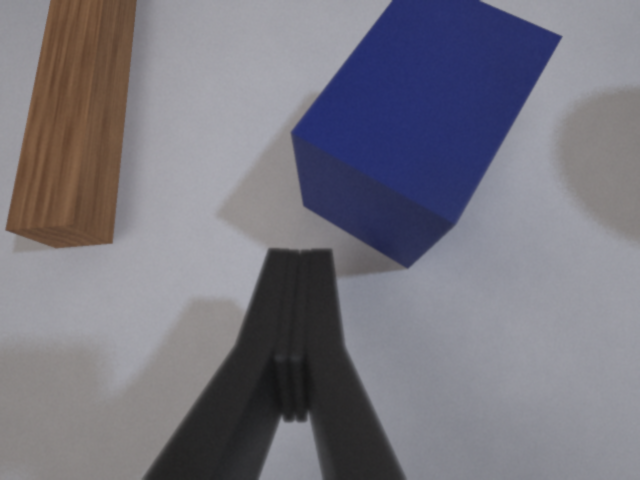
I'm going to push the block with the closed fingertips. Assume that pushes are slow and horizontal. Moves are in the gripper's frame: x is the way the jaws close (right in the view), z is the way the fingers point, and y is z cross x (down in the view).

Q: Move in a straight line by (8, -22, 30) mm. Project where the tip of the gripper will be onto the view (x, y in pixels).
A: (336, 150)

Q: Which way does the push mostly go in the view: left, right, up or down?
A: up

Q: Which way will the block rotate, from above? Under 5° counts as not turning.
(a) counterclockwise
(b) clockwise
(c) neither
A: b
